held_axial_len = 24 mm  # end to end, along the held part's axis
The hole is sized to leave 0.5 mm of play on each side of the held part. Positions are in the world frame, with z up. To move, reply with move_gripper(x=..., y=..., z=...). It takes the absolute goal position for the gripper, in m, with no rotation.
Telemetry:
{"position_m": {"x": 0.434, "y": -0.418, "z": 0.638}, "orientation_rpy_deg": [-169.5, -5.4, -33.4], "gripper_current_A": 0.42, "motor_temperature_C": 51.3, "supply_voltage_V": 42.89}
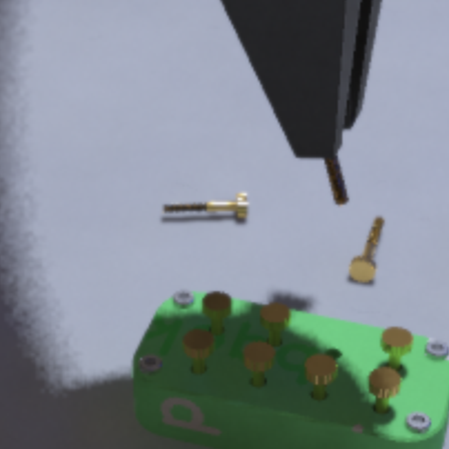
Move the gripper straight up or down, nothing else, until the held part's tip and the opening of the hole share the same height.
move_gripper(x=0.434, y=-0.418, z=0.591)
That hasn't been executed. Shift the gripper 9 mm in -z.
move_gripper(x=0.434, y=-0.418, z=0.629)
